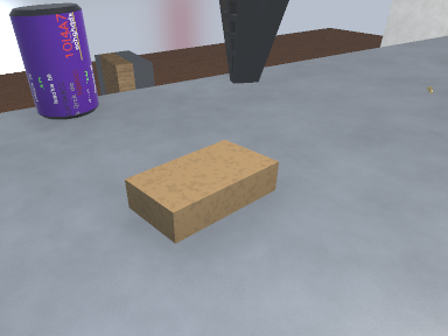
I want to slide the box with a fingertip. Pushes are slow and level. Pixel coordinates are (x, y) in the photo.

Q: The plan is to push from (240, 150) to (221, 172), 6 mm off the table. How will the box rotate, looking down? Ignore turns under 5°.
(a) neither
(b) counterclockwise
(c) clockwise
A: a
